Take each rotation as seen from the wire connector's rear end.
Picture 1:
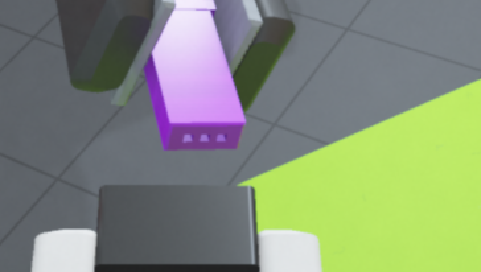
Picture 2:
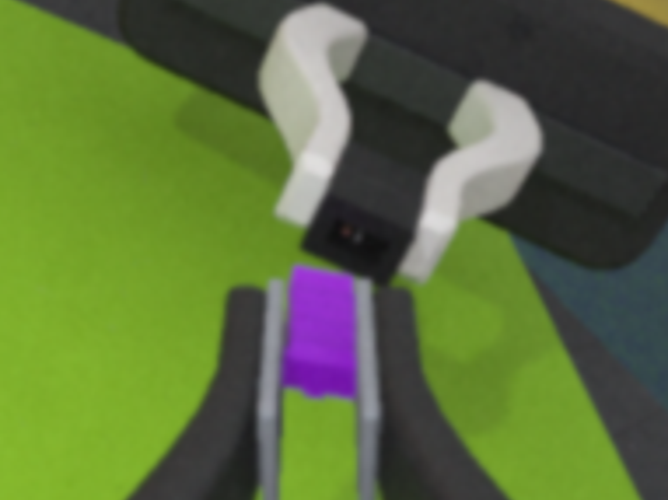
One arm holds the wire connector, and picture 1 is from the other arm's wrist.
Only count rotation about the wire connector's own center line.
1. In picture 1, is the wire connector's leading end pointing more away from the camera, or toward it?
toward
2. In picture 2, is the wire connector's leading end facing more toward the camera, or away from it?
away
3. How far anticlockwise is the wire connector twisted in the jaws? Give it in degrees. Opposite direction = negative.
-13
